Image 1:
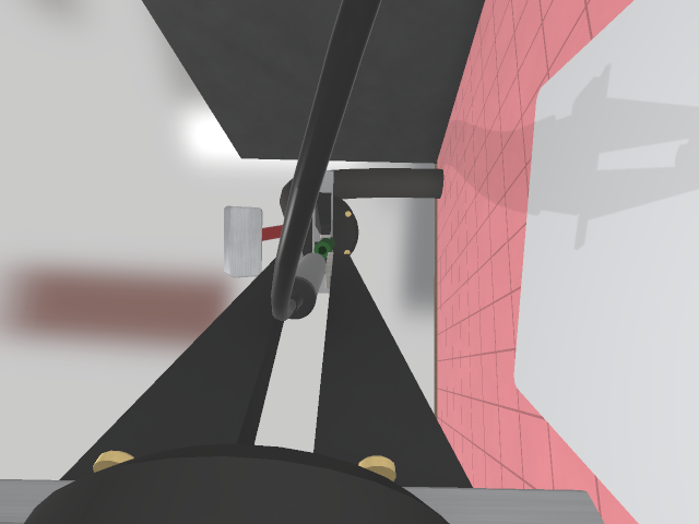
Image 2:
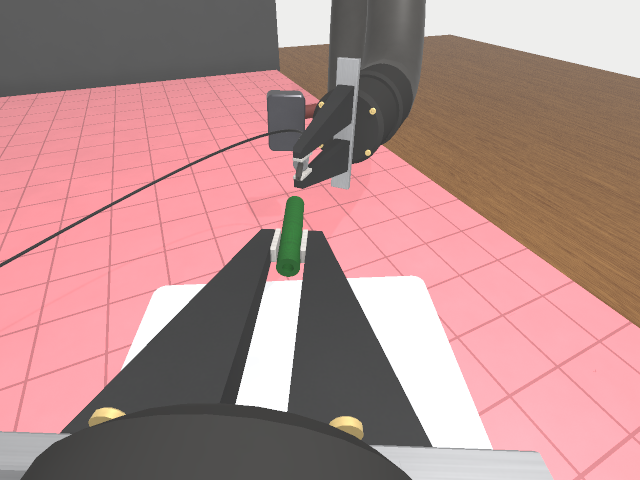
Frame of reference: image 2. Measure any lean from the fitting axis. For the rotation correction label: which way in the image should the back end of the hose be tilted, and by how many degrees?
Left, 1.7°
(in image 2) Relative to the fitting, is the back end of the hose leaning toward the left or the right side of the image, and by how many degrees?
Toward the right side, 1.7 degrees
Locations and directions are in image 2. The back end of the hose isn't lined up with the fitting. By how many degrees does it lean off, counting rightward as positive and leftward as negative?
+1.7°
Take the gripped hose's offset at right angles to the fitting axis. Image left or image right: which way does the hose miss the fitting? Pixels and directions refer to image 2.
Image right
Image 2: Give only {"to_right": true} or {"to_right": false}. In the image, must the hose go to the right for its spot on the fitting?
{"to_right": false}
